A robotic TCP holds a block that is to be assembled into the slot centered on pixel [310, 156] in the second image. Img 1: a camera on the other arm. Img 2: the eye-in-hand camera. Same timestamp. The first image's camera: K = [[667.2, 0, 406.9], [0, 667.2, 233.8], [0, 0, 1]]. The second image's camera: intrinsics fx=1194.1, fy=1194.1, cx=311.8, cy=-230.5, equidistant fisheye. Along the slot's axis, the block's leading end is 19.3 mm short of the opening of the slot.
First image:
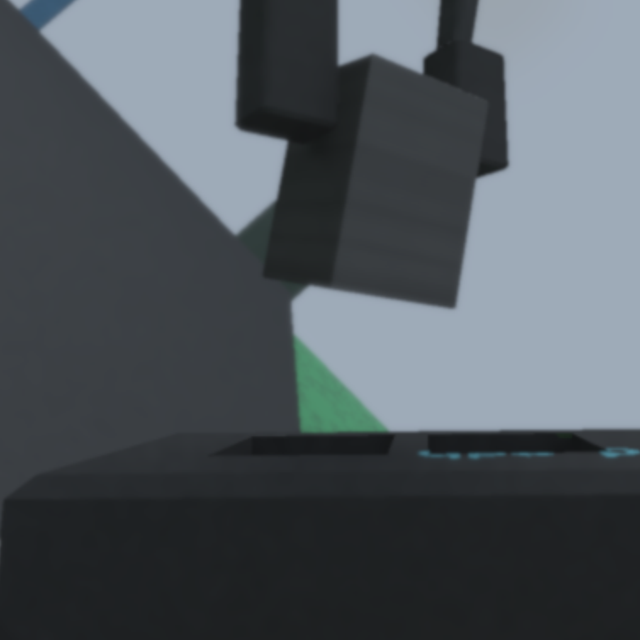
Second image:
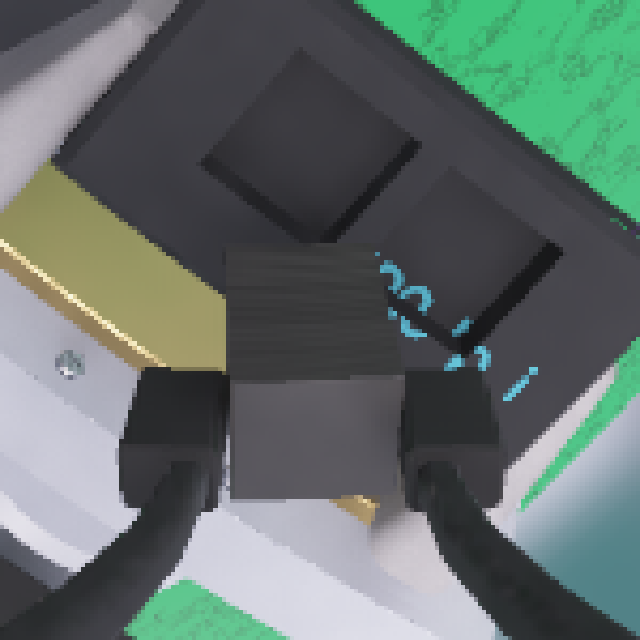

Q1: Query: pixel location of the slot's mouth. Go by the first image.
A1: (311, 444)

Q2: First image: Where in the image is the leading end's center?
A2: (356, 293)

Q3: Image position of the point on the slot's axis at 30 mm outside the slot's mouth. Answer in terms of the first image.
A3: (314, 227)

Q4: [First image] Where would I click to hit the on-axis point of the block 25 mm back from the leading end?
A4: (389, 100)

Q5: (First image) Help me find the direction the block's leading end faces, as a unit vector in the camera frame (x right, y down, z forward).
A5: [-0.16, 0.98, -0.10]

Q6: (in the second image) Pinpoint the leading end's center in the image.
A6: (297, 302)

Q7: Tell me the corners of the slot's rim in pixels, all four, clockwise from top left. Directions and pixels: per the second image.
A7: (299, 47), (423, 144), (321, 258), (197, 164)

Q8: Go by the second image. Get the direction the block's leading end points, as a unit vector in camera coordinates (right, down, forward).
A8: [-0.08, -0.18, 0.98]

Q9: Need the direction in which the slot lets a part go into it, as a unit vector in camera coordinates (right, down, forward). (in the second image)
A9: [0.00, 0.00, 1.00]

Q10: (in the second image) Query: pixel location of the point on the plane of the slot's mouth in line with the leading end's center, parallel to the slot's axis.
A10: (299, 243)

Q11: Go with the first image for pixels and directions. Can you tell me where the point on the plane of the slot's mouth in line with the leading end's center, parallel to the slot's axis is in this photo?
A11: (356, 455)

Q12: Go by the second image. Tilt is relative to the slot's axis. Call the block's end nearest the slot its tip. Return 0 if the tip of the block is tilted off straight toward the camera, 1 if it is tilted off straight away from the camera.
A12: 0

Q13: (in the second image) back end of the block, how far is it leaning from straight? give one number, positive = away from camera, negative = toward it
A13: +10°

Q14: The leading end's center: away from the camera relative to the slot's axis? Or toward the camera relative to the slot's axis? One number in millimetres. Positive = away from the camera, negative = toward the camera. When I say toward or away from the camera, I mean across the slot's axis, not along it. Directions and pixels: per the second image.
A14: 13

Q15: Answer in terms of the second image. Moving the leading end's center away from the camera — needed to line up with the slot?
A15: no

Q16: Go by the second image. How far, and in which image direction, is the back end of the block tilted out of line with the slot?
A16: 5° to the right

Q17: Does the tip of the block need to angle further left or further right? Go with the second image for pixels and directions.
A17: Further right

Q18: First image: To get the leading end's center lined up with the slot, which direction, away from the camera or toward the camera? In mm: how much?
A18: away, 12 mm
